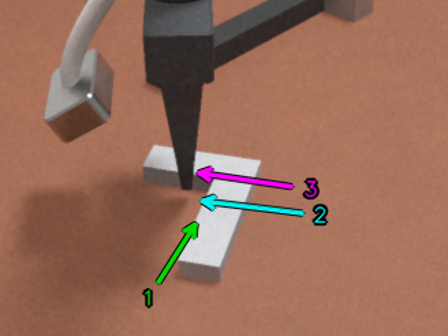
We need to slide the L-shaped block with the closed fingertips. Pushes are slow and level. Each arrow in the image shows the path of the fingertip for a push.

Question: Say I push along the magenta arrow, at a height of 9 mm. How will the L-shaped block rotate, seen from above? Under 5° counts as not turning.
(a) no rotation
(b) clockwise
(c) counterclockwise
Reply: c
